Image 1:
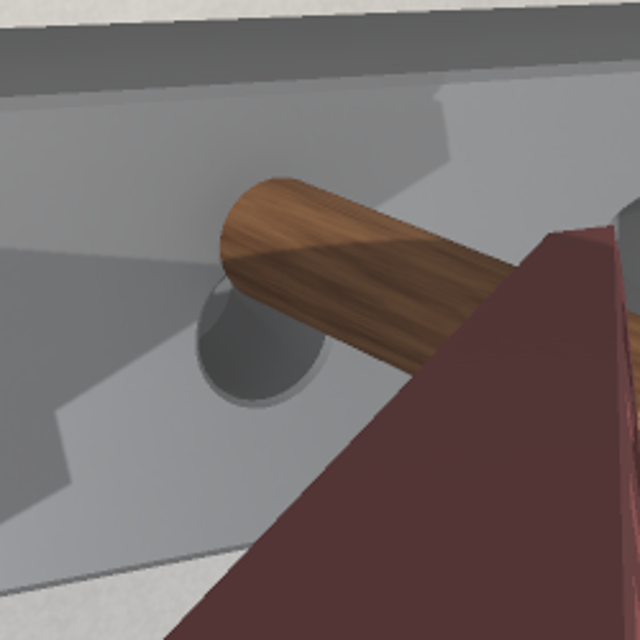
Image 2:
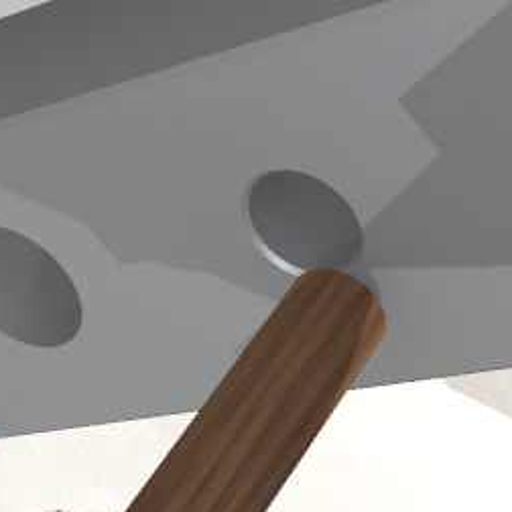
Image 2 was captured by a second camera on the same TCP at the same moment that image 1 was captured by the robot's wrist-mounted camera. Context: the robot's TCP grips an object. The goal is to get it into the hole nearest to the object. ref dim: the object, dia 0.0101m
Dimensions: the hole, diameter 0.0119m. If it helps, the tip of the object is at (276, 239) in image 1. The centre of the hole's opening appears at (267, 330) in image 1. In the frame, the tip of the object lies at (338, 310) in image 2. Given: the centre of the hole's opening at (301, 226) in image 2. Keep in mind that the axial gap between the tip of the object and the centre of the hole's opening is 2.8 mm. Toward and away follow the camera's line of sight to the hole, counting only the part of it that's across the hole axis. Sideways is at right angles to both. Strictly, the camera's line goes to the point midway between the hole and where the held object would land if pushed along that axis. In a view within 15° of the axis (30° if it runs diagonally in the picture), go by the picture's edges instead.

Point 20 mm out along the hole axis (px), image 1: (401, 395)
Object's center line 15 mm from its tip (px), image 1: (377, 283)
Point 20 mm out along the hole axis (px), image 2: (204, 356)
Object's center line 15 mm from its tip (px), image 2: (268, 409)
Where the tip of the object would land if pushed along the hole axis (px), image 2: (350, 293)
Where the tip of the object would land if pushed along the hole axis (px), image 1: (258, 231)

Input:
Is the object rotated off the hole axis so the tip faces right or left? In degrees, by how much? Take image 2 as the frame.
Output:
0 degrees

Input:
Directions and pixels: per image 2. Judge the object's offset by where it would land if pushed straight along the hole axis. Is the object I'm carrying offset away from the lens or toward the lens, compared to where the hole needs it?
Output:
It's offset away from the lens.

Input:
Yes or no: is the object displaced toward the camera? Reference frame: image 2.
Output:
No
